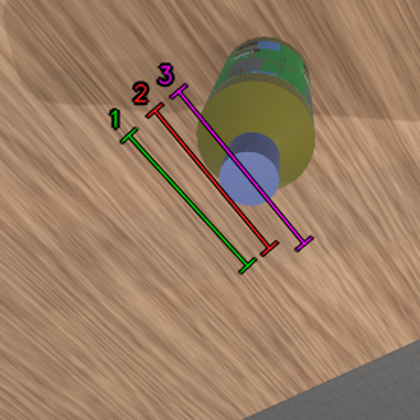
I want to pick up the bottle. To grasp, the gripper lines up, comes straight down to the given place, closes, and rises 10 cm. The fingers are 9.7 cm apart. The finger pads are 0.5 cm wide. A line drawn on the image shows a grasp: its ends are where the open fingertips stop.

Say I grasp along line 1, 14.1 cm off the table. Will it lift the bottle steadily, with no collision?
No
